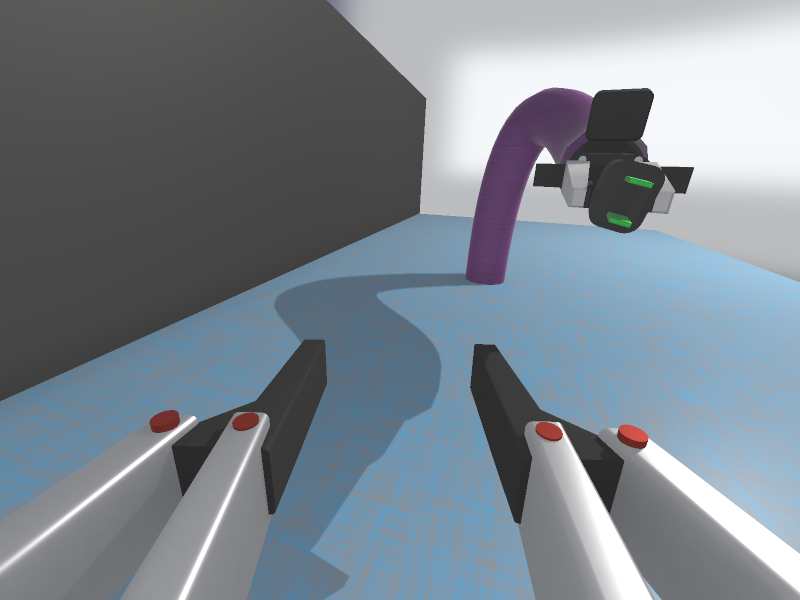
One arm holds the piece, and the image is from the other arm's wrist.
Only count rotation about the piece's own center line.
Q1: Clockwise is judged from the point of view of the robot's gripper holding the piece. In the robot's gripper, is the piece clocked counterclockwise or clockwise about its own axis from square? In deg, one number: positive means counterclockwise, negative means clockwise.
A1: +13
